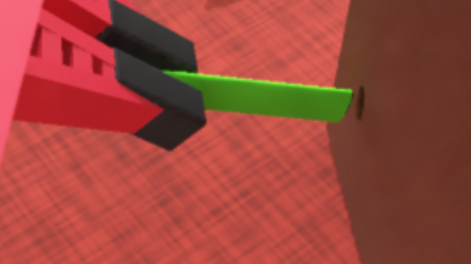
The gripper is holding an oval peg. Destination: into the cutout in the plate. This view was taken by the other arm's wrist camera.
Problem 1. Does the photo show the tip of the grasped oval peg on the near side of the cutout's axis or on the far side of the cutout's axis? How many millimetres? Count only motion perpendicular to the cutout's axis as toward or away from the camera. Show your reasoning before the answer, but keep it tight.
Leading end at [346, 107], cutout at [359, 104]
Gap along the axis ≈ 2.6 mm
Pushed straight in, it lands at [362, 105]
Its miss has a component of 2.4 px to the near side
Scale that way ≈ 1.61 px/mm
Offset = 2.4 / 1.61 = 1.5 mm
Answer: near side, 1.5 mm

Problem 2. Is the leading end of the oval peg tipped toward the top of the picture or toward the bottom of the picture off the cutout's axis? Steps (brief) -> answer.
Leading end at [346, 107]
20 mm back along its center line: [225, 94]
If it were straight, that would be at [222, 118]
The difference has a component of 23.1 px toward the top of the picture
At about 6.42 px/mm, that's 23.1 / 6.42 = 3.6 mm
Its back end leans asin(3.6 / 20) = 10° that way, so its leading end points toward the bottom of the picture
Answer: down

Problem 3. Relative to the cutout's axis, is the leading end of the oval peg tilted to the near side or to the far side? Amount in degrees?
far side, 8°

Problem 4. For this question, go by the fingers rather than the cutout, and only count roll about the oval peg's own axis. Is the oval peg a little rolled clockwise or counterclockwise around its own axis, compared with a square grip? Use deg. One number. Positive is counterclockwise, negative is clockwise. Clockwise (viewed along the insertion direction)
0
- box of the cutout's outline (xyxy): [355, 87, 364, 120]
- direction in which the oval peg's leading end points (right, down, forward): [0.97, 0.10, 0.22]
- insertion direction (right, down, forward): [0.99, -0.09, 0.10]
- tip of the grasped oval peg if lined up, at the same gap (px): [344, 105]
